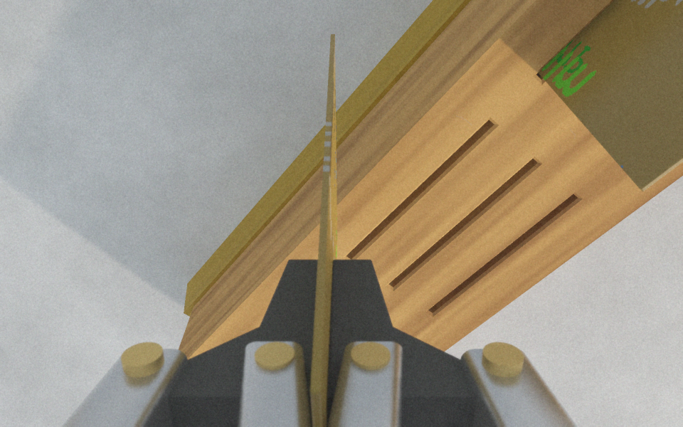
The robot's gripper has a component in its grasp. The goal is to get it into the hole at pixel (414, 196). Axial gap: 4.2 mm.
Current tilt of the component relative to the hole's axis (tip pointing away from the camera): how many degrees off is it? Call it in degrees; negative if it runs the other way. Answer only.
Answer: -5
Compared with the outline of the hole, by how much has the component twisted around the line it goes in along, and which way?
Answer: Anticlockwise, 39°.
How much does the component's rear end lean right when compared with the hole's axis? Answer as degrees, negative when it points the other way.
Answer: 0
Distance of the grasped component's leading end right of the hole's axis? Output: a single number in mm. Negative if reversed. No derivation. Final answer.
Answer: -19.2
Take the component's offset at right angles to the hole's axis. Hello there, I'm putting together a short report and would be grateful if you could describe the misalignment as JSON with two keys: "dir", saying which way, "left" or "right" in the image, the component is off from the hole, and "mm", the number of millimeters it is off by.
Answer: {"dir": "left", "mm": 19.2}
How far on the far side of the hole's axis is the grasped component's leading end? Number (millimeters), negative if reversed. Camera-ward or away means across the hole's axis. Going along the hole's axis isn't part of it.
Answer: -19.3
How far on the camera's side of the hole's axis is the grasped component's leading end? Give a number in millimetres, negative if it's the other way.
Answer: +19.3
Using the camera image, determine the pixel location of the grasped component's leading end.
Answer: [334, 144]
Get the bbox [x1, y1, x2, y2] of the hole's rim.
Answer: [346, 121, 493, 260]
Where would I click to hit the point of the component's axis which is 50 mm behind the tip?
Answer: [330, 297]
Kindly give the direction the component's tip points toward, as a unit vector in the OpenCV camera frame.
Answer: [0.00, -0.63, 0.78]
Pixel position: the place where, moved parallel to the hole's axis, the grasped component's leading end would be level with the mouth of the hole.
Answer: [334, 137]
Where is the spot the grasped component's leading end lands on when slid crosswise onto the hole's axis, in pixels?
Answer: [415, 205]
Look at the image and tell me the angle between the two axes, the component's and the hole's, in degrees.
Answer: 5°
